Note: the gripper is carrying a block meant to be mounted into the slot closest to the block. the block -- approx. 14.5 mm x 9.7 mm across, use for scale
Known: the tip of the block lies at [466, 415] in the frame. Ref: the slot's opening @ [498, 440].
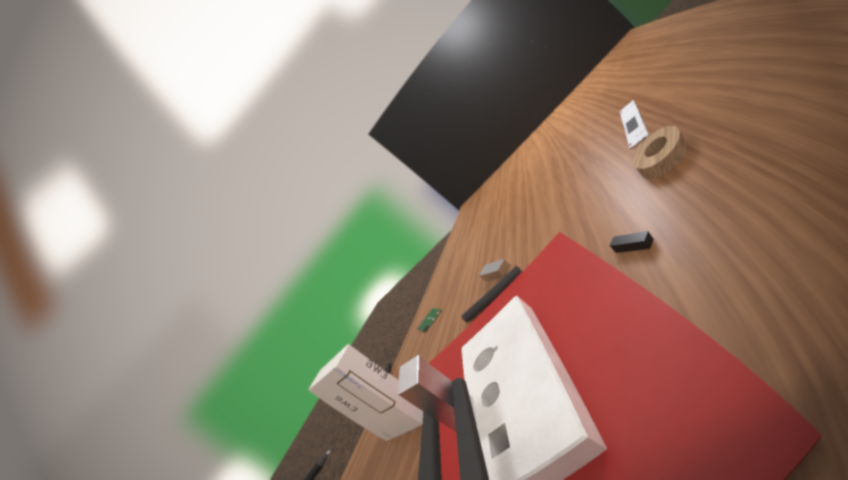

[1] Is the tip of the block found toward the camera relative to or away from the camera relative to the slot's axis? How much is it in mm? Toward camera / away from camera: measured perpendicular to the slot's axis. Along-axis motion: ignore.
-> 3.5 mm away
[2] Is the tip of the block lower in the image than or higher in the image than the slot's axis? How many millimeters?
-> 2.5 mm higher
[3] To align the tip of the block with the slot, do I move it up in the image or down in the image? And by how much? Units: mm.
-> 2.5 mm down
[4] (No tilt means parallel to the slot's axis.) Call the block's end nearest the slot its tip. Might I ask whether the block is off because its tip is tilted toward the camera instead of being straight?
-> No
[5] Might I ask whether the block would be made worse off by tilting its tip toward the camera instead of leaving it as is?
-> No
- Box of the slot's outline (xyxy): [487, 422, 510, 459]
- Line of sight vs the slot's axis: 51.1°
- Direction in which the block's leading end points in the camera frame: [0.68, 0.69, 0.25]
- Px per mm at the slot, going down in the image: 2.3
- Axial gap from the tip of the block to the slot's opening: 19.8 mm
